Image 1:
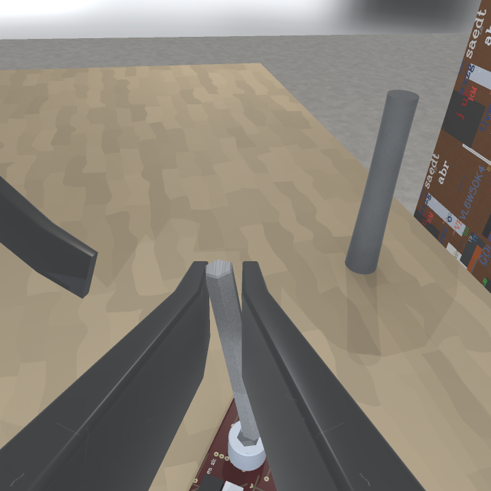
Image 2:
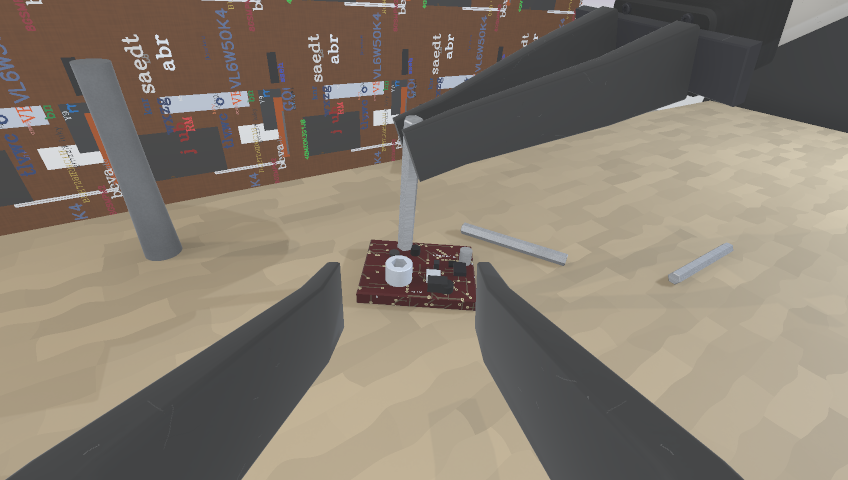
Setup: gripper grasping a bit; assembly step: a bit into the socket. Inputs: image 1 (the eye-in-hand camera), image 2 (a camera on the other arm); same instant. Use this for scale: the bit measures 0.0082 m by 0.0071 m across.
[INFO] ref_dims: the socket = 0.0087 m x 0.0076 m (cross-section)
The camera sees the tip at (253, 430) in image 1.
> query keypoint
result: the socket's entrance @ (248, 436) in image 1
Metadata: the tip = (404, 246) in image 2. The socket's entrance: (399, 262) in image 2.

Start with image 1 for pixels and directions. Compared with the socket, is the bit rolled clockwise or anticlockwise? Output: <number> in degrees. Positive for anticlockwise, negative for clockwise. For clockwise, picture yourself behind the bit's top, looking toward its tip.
21

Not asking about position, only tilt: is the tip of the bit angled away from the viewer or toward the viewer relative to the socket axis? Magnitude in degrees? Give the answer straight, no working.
toward, 1°

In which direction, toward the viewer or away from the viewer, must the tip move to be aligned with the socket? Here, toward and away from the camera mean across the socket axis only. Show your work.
Image 1: tip at (253, 430), socket at (248, 436)
Image 2: tip at (404, 246), socket at (399, 262)
Let g be the gap along the axis, d the offset away from image 1's camera, and s the offset to the right in image 1
s ≈ 1.7 mm
In image 1 it looks 1.9 mm out along the axis: 0.51 g + 0.86 d - 0.01 s = 1.9
In image 2 it looks 8.9 mm out along the axis: 0.8 g - 0.12 d + 0.59 s = 8.9
Solving: g = 9.4 mm, d = -3.3 mm
Answer: away

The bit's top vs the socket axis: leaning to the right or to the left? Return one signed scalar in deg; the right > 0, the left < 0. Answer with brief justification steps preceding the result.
Tip at (253, 430)
50 mm back along its center line: (231, 330)
If it were straight, that would be at (263, 334)
The difference has a component of 31.9 px to the left
At about 3.47 px/mm, that's 31.9 / 3.47 = 9.2 mm
Its top leans asin(9.2 / 50) = 11° that way, so its tip points to the right
Answer: -11
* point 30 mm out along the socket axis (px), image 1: (252, 386)
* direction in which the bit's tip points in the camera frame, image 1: [0.14, 0.81, 0.56]
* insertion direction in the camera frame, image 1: [-0.05, 0.80, 0.60]
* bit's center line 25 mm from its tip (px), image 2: (407, 210)
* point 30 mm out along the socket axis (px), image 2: (400, 215)
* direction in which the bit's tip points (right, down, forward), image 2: [-0.09, 0.70, 0.71]
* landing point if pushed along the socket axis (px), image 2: (404, 260)
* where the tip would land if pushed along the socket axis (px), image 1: (252, 445)

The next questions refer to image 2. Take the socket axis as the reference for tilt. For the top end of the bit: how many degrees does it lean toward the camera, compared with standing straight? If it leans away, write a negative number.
+11°

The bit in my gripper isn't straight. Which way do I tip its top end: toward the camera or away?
Away from the camera.

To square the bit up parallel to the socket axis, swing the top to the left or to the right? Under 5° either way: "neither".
neither

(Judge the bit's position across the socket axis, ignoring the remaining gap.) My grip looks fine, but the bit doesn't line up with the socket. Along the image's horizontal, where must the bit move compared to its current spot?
To the left of it.

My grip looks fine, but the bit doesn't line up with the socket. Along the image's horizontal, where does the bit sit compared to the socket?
To the right of it.
